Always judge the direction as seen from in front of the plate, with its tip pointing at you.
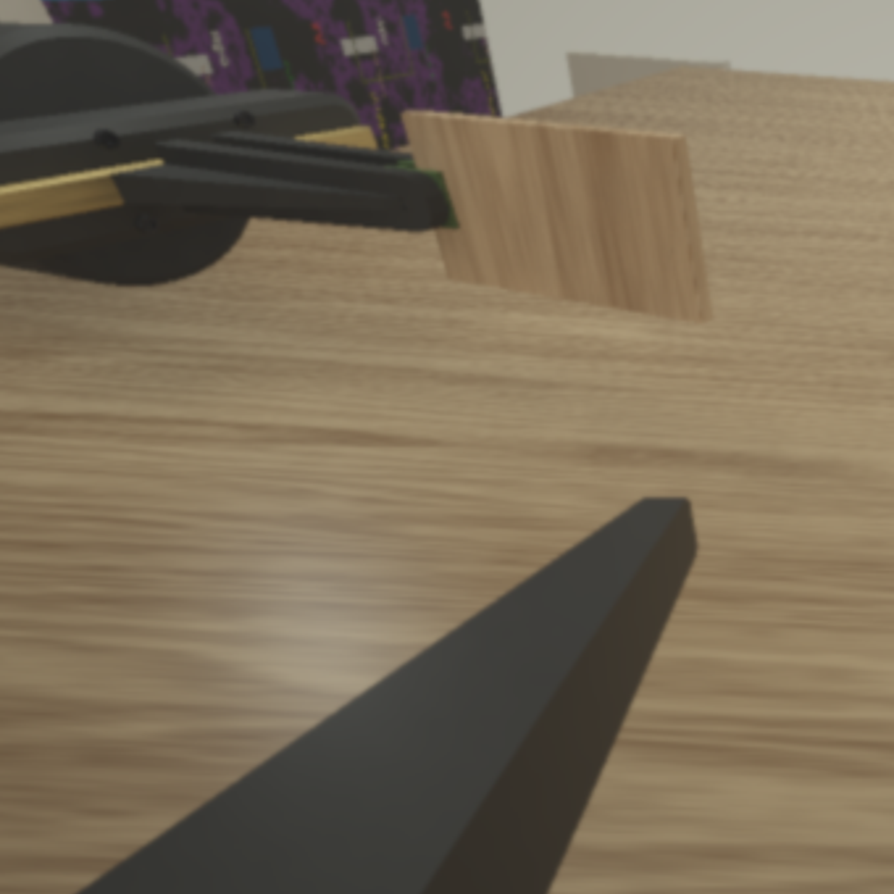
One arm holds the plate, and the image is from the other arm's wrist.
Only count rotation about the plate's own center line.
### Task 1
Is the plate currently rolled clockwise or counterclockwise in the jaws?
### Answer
Clockwise

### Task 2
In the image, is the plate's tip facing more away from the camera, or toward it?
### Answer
Toward
